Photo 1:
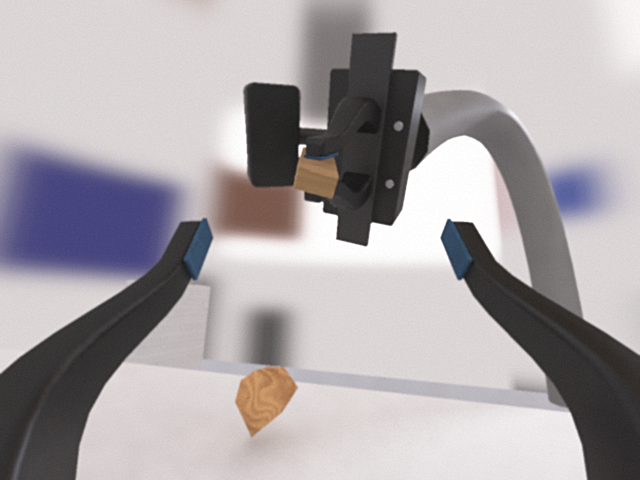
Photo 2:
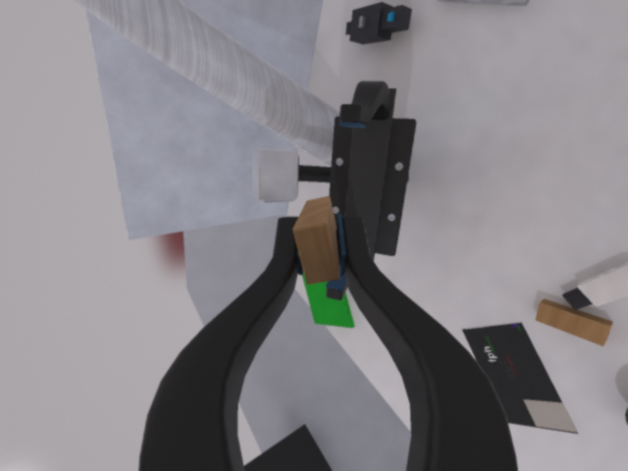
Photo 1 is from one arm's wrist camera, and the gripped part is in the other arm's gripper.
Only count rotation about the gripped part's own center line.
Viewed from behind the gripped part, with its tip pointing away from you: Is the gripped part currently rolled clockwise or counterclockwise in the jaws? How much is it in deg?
Counterclockwise, 13.0°

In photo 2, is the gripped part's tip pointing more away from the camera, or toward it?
Away
